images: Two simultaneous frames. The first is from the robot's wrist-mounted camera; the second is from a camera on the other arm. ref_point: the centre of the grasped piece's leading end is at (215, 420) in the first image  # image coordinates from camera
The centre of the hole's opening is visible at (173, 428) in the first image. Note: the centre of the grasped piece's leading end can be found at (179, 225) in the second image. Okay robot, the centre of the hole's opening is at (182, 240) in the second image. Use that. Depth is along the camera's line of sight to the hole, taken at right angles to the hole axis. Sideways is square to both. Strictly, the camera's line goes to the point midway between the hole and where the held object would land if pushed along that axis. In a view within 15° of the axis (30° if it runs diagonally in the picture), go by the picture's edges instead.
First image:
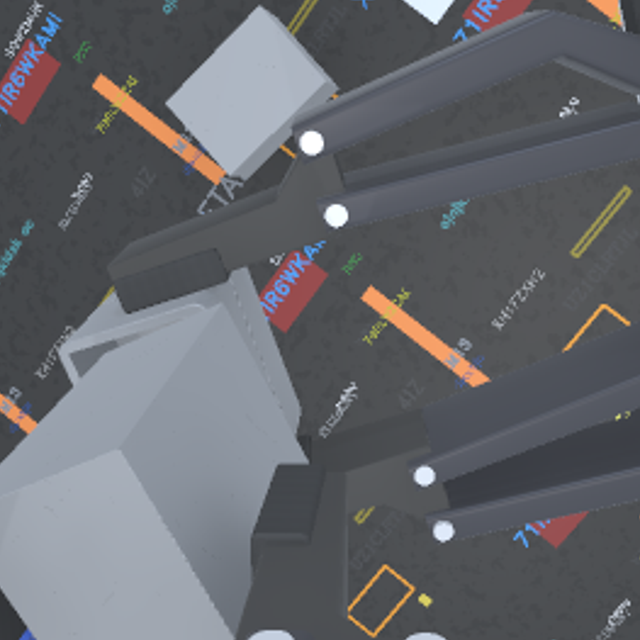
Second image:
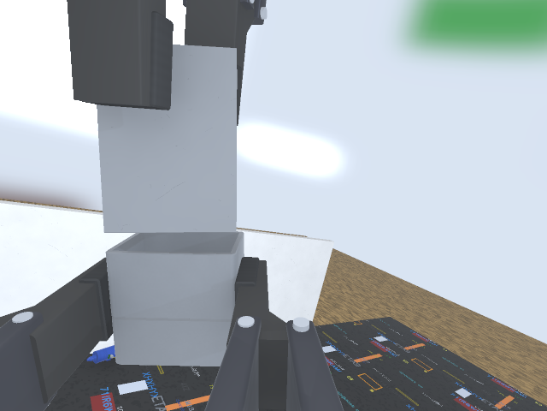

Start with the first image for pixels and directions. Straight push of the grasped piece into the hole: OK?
Not yet. Swing the grasped piece's rear end 2.3 degrees right, pivoting on its leading end. Twist it 6.9 degrees clockwise, as seen from its rear end. Shift the grasped piece 6.9 mm left and 10.7 mm farther from the camera. Then push it straight in.

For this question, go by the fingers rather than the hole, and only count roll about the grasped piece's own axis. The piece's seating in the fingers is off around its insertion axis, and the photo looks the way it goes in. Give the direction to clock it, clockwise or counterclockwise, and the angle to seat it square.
clockwise, 24.5°

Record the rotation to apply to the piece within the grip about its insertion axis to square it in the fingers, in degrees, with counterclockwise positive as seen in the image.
-24.5°
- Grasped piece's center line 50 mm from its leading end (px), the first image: (133, 576)
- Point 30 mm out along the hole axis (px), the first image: (134, 503)
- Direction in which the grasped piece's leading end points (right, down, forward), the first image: [0.06, -0.35, 0.94]
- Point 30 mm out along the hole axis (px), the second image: (179, 166)
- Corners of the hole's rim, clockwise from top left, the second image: (112, 250), (143, 230), (239, 232), (230, 252)
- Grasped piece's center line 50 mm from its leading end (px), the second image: (175, 81)
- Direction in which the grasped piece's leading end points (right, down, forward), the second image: [-0.02, 0.99, 0.14]
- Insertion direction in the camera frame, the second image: [-0.02, 0.98, 0.19]
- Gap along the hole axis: 9.8 mm
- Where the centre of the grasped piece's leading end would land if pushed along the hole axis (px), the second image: (180, 250)
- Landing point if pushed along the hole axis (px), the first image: (224, 400)

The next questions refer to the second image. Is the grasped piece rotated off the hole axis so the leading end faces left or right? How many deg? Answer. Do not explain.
Left, 1.1 degrees
